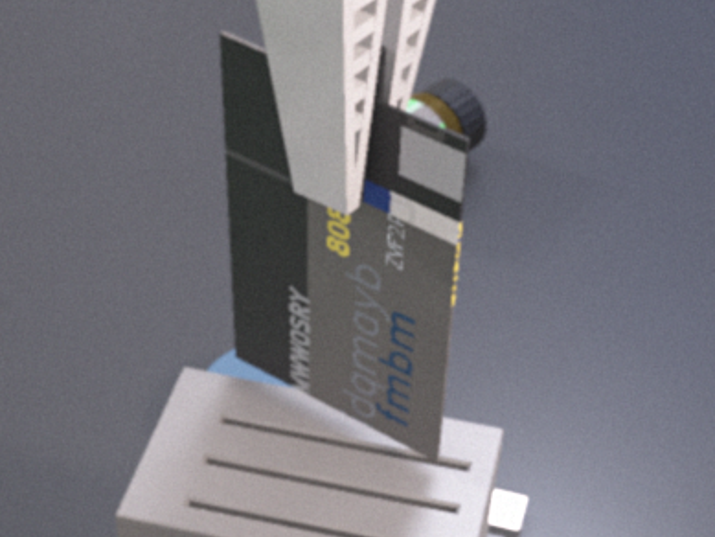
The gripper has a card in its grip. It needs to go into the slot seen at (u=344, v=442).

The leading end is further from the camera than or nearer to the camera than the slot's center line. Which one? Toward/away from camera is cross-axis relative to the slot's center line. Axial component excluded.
Further
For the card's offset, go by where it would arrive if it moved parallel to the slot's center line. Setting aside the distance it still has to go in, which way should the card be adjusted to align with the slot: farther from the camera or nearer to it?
Nearer
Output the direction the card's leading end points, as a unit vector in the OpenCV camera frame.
[-0.06, 0.67, 0.74]
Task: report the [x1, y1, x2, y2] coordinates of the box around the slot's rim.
[224, 416, 465, 469]
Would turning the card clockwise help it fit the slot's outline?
No.
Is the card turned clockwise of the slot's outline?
Yes.
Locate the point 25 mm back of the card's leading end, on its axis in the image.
(336, 326)
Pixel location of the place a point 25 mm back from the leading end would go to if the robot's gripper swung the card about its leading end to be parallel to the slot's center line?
(338, 323)
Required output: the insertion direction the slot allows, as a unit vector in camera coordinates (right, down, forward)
[-0.07, 0.70, 0.71]
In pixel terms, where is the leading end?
(334, 407)
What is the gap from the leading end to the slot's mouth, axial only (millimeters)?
2.7
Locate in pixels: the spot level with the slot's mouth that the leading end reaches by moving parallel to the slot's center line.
(334, 416)
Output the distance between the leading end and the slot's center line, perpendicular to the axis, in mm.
8.1
